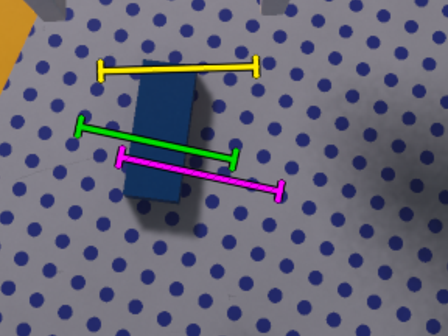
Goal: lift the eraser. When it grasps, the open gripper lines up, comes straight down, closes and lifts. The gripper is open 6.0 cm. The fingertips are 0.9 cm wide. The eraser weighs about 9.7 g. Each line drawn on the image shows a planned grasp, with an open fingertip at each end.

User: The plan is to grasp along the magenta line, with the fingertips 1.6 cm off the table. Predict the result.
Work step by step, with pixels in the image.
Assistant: Open fingertips: [120, 157] and [279, 191]
Way in: clear.
Between the pads: nothing. They close 0.5 cm short of it.
Answer: The fingers miss it, and close on air.
